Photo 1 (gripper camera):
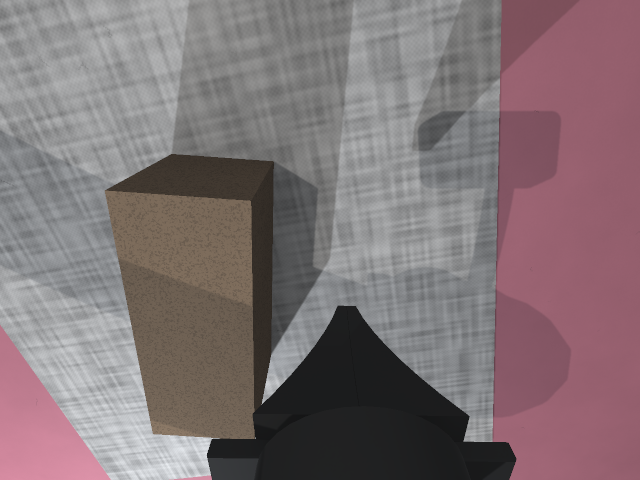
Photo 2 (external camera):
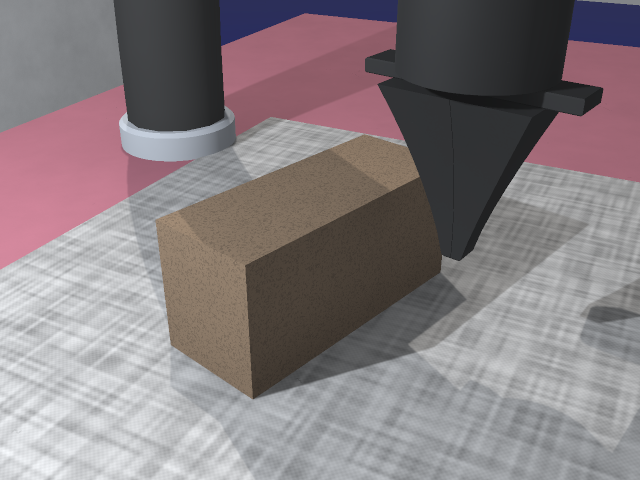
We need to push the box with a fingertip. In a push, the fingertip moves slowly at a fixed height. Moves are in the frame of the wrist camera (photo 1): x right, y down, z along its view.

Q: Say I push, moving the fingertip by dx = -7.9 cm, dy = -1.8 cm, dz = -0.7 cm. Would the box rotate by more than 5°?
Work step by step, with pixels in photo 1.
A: The push goes from (346, 314) to (180, 278).
In photo 1, it goes mostly left.
The center of mass is at (213, 297). Projected to the push's height, it's at (201, 321).
The push's line passes above the center of mass.
Pushing left, above the center of mass, turns it counterclockwise.
Answer: Yes
